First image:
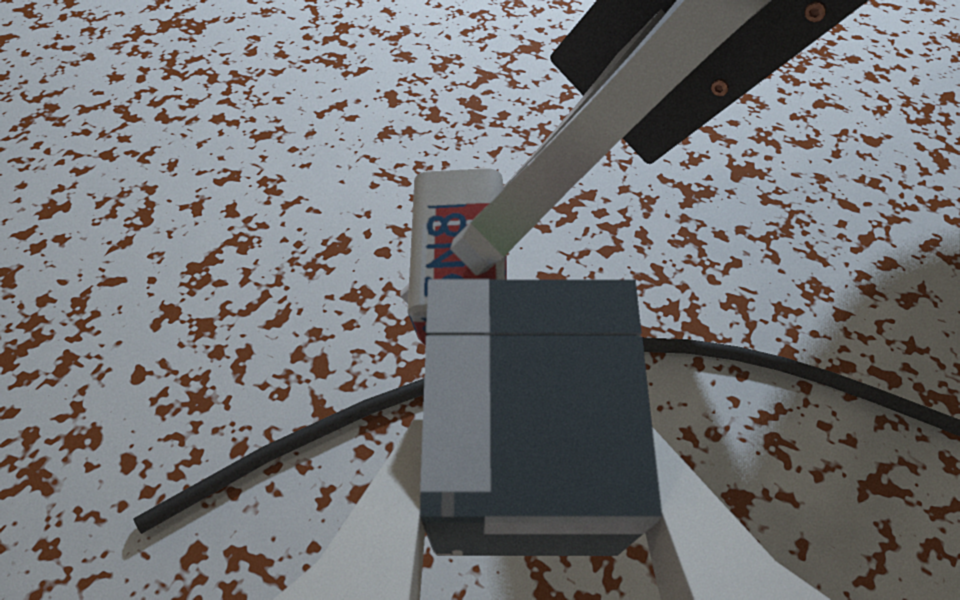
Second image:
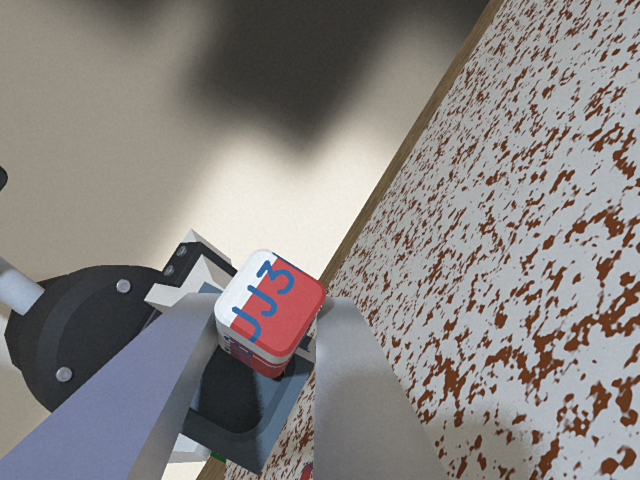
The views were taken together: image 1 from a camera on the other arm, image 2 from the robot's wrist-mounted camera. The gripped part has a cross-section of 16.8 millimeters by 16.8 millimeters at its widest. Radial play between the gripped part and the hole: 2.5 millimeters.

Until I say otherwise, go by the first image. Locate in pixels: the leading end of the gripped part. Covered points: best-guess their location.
[459, 328]
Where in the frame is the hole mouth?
[526, 323]
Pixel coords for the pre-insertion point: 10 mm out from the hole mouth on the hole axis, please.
[524, 273]
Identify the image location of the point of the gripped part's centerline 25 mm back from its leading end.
[461, 211]
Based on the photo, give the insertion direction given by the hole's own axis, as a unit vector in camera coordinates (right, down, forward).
[0.00, 0.89, -0.46]
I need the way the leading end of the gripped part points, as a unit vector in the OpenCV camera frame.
[0.00, 0.89, -0.46]
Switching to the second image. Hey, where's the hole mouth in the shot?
[230, 373]
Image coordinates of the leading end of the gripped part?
[264, 333]
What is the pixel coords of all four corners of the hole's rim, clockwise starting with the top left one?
[212, 309], [295, 353], [249, 442], [161, 394]
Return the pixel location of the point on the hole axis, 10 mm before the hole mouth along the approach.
[229, 366]
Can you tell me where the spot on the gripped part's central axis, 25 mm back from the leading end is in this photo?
[270, 305]
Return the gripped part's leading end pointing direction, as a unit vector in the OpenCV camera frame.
[-0.13, 0.35, 0.93]
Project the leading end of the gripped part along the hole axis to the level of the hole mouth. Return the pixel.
[264, 333]
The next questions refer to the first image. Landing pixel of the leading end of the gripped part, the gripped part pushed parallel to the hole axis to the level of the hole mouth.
[459, 329]
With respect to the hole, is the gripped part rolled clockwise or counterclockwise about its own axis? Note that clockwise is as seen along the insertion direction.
clockwise
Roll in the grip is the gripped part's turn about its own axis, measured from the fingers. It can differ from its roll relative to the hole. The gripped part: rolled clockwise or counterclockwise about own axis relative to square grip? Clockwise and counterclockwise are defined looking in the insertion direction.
clockwise
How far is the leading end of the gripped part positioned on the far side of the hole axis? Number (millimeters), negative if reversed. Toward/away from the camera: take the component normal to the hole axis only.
2
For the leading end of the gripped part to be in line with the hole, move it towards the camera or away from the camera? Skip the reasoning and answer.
towards
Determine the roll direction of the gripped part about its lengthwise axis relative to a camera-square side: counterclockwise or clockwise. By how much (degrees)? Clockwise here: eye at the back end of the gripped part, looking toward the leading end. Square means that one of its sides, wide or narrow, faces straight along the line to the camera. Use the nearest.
clockwise, 7°
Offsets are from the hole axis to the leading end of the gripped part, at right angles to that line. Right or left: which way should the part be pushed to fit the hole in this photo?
It should be pushed to the right.
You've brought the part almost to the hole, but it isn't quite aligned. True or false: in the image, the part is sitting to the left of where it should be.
True
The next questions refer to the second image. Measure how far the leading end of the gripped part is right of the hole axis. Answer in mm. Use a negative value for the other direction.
7
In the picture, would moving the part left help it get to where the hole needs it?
Yes
